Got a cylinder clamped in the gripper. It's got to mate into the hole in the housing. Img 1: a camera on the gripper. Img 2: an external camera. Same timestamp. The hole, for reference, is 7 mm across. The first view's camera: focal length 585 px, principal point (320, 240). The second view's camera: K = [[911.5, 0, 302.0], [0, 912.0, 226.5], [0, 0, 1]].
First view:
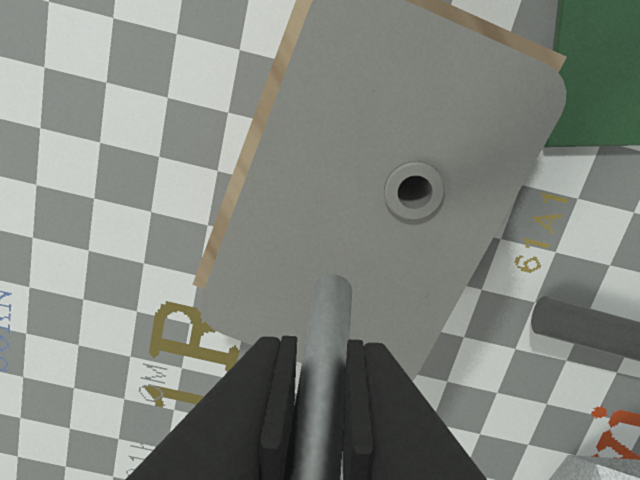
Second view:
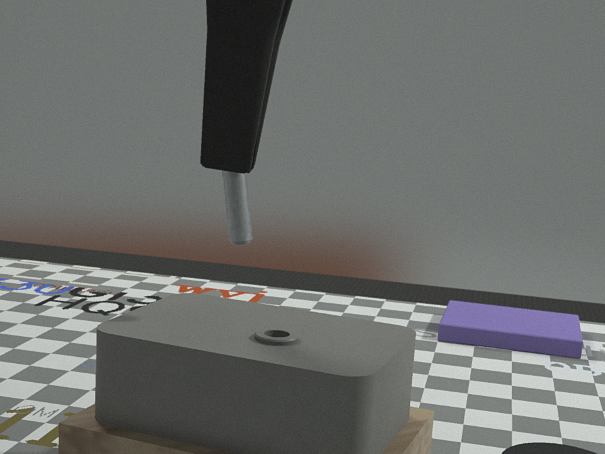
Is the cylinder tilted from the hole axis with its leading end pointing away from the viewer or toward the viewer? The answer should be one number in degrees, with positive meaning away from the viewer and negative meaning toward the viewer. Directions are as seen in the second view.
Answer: -3.2

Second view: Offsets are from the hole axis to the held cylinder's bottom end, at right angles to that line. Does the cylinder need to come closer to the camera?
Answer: Yes.

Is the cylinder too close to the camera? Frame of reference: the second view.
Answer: No.

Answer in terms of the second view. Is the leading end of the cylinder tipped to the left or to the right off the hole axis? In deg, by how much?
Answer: right, 8.5°

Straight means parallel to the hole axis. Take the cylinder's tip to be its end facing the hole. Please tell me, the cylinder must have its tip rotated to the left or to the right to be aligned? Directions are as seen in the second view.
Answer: To the left.

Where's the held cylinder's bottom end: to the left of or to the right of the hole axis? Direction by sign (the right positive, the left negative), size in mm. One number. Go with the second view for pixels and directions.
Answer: -11.0

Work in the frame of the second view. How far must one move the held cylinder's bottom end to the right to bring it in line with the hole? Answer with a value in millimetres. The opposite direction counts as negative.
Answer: 11.0
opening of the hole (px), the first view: (414, 192)
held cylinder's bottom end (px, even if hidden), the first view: (333, 287)
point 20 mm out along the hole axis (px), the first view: (429, 225)
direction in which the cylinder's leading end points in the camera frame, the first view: [0.08, -0.49, 0.87]
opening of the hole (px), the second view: (277, 333)
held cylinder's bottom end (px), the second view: (241, 243)
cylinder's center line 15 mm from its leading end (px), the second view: (235, 190)
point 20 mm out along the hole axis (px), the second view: (281, 260)
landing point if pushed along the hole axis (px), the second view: (237, 315)
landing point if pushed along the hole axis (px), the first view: (334, 244)

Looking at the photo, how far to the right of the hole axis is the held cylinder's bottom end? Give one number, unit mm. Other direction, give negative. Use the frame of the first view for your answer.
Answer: -17.8

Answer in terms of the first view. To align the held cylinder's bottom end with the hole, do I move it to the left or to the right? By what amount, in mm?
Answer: right, 17.8 mm

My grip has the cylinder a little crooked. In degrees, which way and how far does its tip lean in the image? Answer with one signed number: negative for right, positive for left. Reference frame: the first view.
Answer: -4.6°
